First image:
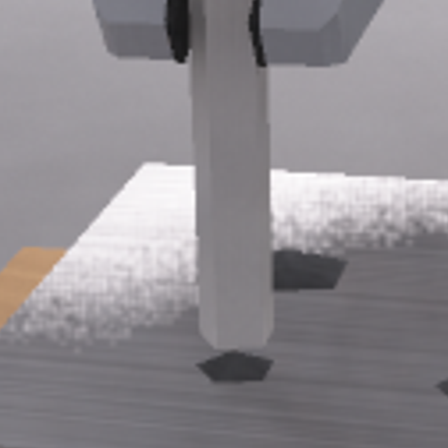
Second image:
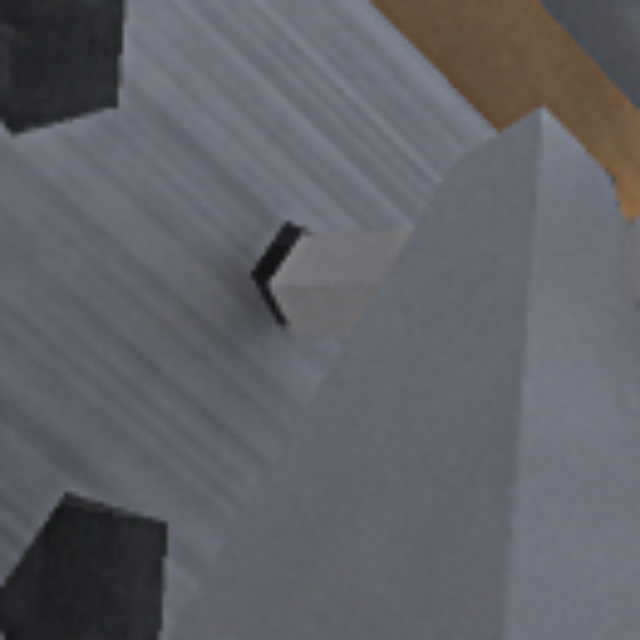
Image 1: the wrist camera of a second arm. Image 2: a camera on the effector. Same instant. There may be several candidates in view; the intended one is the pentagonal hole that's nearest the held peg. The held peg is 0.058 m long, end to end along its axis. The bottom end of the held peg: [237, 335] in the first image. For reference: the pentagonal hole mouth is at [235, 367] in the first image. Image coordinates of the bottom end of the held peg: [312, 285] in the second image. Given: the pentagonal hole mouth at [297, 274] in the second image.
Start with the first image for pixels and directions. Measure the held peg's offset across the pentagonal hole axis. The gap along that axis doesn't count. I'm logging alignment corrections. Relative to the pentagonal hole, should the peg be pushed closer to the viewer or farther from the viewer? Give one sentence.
It should be pushed closer to the viewer.
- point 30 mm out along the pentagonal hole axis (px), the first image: [229, 81]
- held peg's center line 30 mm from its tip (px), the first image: [229, 46]
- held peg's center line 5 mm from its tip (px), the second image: [348, 285]
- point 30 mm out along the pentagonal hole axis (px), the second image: [543, 266]
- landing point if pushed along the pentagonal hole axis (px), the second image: [290, 285]
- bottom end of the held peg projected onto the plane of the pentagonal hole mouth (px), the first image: [238, 363]
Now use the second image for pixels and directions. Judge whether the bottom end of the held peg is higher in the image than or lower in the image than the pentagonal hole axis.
lower
